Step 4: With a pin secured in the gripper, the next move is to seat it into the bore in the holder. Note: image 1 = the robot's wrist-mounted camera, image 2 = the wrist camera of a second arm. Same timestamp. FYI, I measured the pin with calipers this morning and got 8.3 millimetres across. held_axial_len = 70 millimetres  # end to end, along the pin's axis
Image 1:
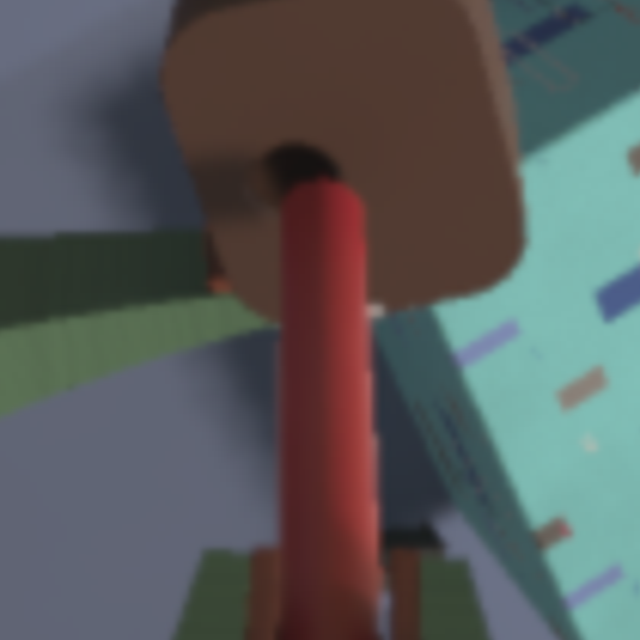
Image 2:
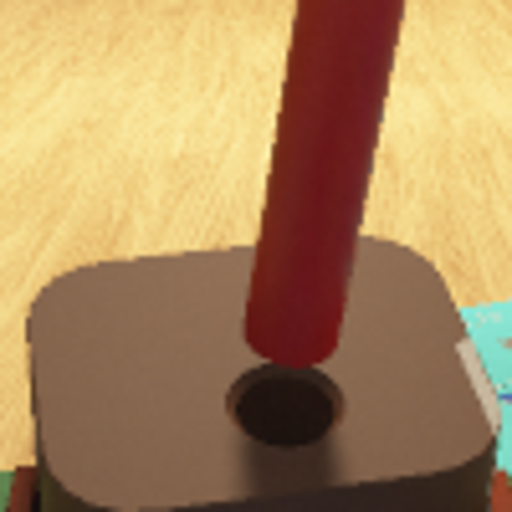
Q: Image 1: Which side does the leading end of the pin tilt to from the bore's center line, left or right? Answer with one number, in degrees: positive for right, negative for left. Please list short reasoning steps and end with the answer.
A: Leading end at (321, 213)
30 mm back along its center line: (325, 435)
If it were straight, that would be at (312, 407)
The difference has a component of 14.9 px right
At about 11.48 px/mm, that's 14.9 / 11.48 = 1.3 mm
Its back end leans asin(1.3 / 30) = 2° that way, so its leading end points left
So: -2

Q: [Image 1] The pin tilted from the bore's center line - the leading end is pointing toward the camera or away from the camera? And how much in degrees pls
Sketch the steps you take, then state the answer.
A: Leading end at (321, 213)
30 mm back along its center line: (325, 435)
If it were straight, that would be at (312, 407)
The difference has a component of 28.1 px away from the camera
At about 8.92 px/mm, that's 28.1 / 8.92 = 3.2 mm
Its back end leans asin(3.2 / 30) = 6° that way, so its leading end points toward the camera
So: toward, 6 deg

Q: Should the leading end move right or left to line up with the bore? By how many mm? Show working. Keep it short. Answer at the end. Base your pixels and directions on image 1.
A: Leading end at (321, 213), bore at (294, 183)
Gap along the axis ≈ 5.2 mm
Pushed straight in, it lands at (322, 184)
Its miss has a component of 28.5 px right
Scale that way ≈ 9.76 px/mm
Offset = 28.5 / 9.76 = 2.9 mm
So: left, 2.9 mm
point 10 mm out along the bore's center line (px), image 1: (290, 239)
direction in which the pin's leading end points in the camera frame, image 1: [0.00, -0.58, 0.81]
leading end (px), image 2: (290, 335)
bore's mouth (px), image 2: (285, 403)
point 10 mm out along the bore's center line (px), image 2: (289, 314)
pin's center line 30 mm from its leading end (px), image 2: (345, 33)
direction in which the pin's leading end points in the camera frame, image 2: [-0.13, 0.86, 0.49]
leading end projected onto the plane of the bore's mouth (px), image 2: (288, 379)

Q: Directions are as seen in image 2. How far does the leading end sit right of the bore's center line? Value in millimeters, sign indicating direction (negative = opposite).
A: 0.2
